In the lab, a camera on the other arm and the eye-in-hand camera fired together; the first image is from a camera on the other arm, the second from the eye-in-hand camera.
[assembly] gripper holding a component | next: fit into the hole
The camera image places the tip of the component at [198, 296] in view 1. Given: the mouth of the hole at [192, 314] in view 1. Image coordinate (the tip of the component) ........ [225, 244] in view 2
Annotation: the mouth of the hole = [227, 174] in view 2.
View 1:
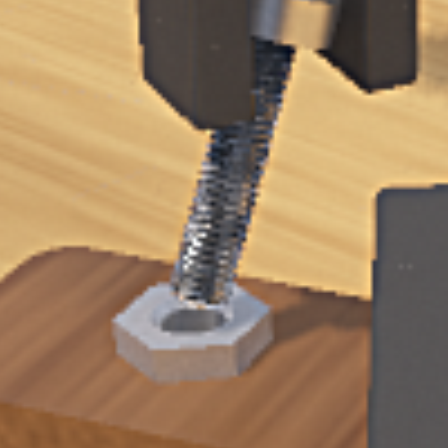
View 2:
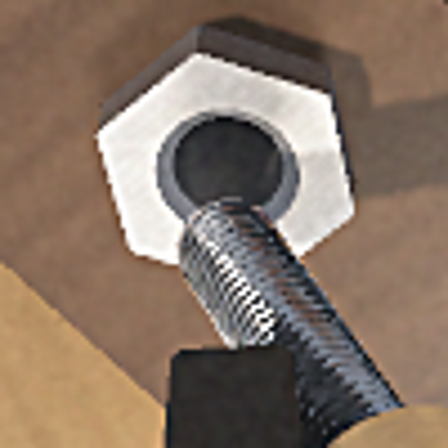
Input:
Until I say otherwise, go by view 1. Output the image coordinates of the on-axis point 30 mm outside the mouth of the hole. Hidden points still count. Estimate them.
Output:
[171, 103]
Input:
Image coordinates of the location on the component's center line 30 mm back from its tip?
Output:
[257, 78]
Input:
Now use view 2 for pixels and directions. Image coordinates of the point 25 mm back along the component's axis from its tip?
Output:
[338, 413]
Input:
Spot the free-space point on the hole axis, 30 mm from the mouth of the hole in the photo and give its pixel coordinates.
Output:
[209, 389]
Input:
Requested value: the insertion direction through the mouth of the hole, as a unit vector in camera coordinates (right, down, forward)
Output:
[-0.07, -0.59, 0.80]
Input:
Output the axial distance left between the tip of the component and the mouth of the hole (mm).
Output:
4.3 mm
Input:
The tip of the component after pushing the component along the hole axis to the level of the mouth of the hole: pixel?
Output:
[227, 216]
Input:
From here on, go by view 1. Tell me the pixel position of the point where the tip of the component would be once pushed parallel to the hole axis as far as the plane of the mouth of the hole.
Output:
[201, 325]
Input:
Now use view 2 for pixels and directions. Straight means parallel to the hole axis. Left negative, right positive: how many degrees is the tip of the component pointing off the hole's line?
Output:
-20°
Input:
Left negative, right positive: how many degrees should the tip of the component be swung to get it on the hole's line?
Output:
20°
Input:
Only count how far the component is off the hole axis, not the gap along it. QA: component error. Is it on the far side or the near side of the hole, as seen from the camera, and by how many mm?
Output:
Far side, 3.6 mm
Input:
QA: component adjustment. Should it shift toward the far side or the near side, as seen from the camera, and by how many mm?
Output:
Near side, 3.6 mm
